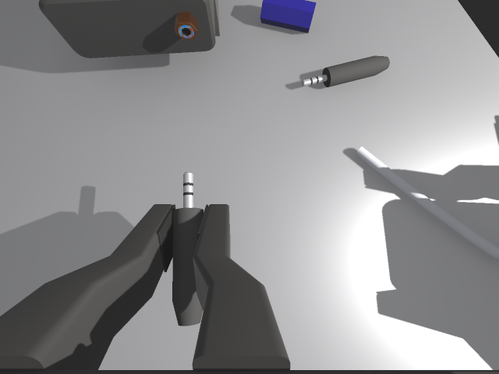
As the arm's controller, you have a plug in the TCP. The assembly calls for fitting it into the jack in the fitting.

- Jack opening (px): (186, 31)
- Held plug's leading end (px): (188, 173)
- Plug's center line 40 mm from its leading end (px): (189, 290)
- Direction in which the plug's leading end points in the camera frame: [-0.07, -0.96, 0.28]
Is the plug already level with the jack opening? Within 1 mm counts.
No
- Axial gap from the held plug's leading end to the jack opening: 65.8 mm
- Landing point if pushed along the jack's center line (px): (187, 30)
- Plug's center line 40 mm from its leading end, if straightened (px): (189, 290)
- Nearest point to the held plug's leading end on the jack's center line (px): (187, 173)
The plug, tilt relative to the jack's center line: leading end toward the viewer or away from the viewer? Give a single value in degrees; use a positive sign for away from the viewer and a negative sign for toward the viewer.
0
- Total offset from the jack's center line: 0.6 mm
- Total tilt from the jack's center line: 0°
